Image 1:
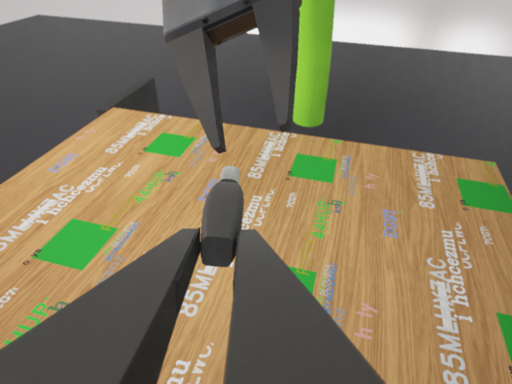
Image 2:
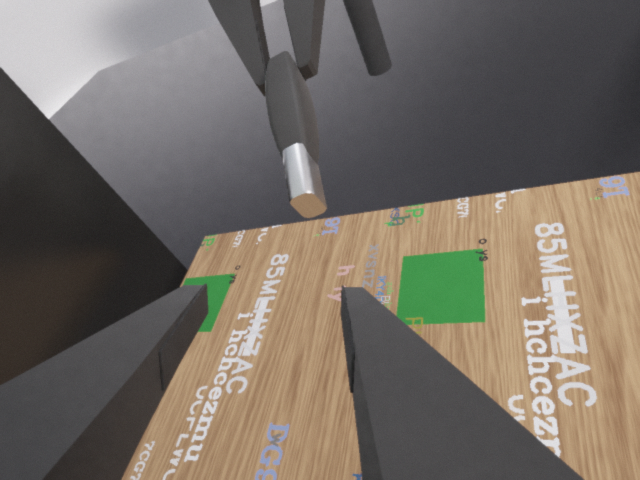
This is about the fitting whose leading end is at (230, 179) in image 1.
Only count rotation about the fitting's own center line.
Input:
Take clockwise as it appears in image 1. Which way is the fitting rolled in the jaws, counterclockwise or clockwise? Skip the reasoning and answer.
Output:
clockwise

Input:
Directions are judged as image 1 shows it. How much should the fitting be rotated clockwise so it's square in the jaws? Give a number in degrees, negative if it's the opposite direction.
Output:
-4.8

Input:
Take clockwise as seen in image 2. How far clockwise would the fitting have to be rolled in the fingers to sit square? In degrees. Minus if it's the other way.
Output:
4.8
